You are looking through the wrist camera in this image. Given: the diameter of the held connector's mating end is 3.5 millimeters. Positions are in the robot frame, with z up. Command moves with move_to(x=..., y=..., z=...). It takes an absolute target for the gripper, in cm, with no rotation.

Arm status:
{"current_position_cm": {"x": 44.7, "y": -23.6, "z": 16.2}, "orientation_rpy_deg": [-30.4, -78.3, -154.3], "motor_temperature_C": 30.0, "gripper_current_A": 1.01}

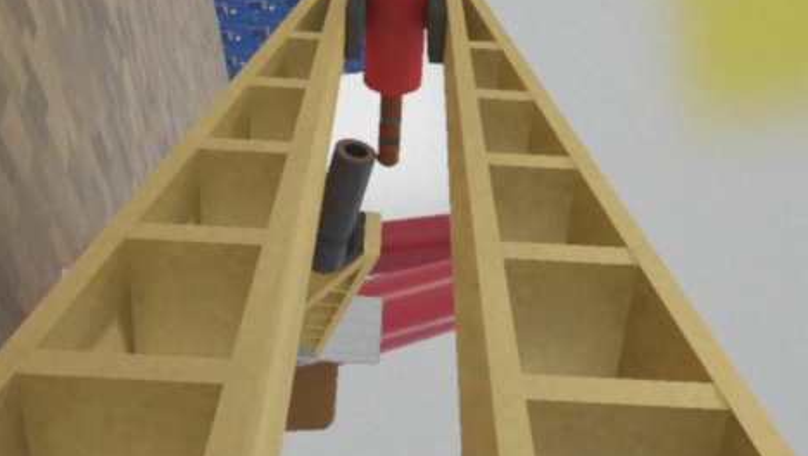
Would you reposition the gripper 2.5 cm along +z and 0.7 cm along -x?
move_to(x=44.0, y=-23.6, z=18.7)
